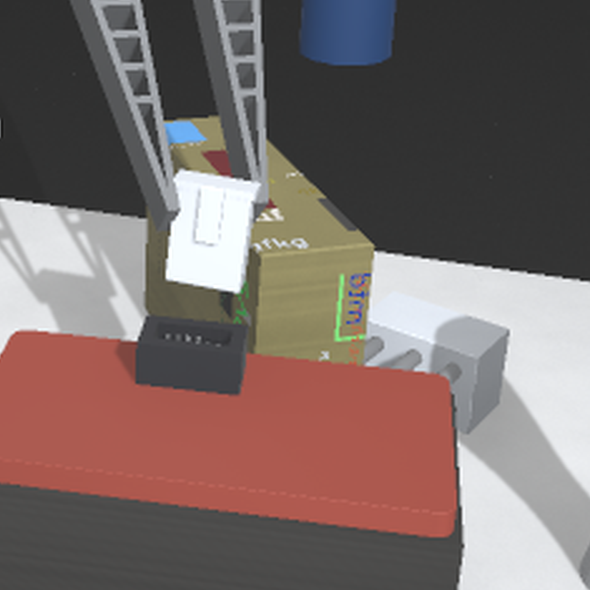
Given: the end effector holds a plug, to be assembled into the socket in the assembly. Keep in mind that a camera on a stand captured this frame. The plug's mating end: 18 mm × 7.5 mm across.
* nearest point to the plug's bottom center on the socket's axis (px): (194, 294)
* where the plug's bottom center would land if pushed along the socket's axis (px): (203, 320)
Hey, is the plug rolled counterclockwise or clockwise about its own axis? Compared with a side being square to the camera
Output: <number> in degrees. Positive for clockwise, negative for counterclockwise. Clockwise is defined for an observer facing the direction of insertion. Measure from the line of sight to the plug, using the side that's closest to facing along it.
8.8
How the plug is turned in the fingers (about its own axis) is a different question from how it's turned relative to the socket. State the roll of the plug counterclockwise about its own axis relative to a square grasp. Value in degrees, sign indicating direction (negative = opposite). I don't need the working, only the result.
-28.9
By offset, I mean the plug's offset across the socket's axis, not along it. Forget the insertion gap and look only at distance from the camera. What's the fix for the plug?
Move it toward the camera.
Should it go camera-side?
Yes.
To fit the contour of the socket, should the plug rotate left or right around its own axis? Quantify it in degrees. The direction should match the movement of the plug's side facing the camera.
right, 4.4 degrees
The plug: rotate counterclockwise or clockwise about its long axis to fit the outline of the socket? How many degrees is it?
counterclockwise, 4.4 degrees
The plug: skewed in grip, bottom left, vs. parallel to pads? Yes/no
yes
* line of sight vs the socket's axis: 61.2 degrees
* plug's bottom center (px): (204, 281)
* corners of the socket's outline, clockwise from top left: (158, 322), (232, 330), (229, 345), (152, 337)
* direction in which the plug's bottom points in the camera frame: [-0.09, 0.93, 0.35]
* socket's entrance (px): (193, 333)
